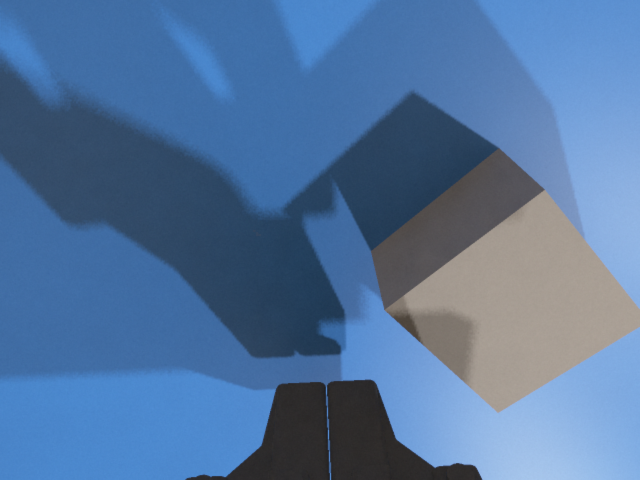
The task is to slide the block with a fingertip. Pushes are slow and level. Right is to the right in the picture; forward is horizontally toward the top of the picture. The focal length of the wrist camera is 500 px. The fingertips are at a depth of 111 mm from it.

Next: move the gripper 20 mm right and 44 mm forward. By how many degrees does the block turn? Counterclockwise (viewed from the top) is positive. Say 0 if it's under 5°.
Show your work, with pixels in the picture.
The push goes from (327, 404) to (439, 226).
In the picture, it goes mostly up.
The center of mass is at (498, 283). Projected to the push's height, it's at (495, 278).
The push's line passes left of the center of mass.
Pushing up, left of the center of mass, turns it clockwise.
Answer: -33
